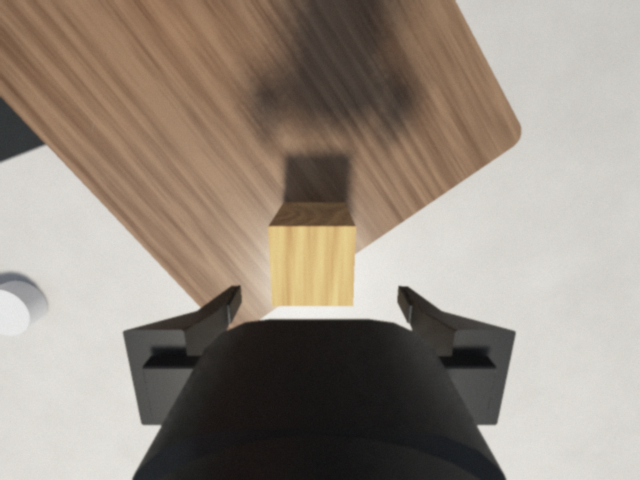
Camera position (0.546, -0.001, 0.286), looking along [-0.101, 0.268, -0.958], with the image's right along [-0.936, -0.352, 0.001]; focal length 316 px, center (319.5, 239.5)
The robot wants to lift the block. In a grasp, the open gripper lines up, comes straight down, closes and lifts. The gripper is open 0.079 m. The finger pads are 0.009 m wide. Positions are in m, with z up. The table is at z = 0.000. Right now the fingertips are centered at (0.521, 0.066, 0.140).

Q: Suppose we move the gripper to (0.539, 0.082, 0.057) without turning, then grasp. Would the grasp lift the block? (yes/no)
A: no

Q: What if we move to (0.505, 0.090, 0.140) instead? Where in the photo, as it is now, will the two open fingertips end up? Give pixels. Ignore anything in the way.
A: (258, 341) and (406, 341)

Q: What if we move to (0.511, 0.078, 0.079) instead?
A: (270, 273) and (382, 274)

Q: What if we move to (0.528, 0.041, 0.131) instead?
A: (247, 238) and (401, 238)

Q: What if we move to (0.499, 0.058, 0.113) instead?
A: (292, 273) and (426, 273)

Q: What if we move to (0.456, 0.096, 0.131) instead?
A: (338, 365) and (474, 366)

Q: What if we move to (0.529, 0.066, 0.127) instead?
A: (233, 277) and (378, 278)

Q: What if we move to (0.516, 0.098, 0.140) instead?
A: (234, 346) and (381, 346)

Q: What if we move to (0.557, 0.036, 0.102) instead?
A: (213, 201) and (348, 202)
